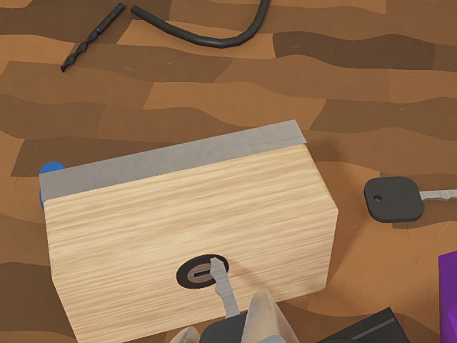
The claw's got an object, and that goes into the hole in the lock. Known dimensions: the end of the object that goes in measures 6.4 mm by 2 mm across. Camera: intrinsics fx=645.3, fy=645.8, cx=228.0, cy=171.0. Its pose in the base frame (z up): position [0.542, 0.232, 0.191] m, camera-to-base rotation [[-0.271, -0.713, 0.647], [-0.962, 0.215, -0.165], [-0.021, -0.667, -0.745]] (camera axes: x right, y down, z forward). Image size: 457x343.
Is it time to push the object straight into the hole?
No. Turn the object 6 degrees clockwise, as seen from its back end. Move the object 5.1 mm left and 10.3 mm away from the camera. Then slide it straight in.

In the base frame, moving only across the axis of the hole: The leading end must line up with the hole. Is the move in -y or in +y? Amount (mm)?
+y, 3.8 mm

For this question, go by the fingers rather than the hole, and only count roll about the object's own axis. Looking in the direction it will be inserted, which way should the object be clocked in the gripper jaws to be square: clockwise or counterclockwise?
Counterclockwise

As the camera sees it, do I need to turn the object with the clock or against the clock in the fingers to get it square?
against

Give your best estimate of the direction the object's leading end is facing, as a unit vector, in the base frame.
[1.00, 0.00, 0.00]

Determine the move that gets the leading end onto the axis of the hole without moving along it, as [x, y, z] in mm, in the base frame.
[0.0, 3.8, -10.8]

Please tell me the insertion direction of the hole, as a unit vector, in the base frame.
[1.00, 0.00, 0.00]

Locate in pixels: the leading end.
(213, 259)

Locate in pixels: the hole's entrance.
(203, 273)

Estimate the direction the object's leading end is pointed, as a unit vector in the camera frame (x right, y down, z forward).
[-0.27, -0.71, 0.65]
